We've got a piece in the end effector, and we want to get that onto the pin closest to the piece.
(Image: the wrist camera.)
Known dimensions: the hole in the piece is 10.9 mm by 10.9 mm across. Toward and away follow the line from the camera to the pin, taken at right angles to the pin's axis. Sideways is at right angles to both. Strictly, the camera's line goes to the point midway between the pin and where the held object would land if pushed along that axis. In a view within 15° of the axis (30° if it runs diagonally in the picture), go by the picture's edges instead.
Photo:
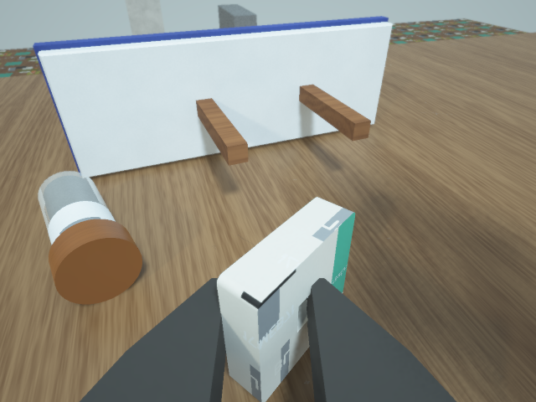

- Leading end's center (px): [274, 285]
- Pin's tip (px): [238, 154]
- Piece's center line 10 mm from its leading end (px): [302, 302]
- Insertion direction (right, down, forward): [-0.37, -0.54, 0.75]
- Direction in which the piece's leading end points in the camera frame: [-0.77, -0.36, 0.52]
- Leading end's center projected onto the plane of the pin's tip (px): [211, 168]

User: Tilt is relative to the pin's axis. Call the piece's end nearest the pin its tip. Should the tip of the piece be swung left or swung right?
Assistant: It should be swung right.

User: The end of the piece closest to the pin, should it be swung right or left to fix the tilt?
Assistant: It should be swung right.

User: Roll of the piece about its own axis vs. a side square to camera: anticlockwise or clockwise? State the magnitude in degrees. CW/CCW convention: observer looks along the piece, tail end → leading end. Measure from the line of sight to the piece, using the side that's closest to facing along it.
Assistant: 35° clockwise

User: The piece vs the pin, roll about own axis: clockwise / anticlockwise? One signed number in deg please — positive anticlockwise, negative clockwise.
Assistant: 0
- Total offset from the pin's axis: 13 mm
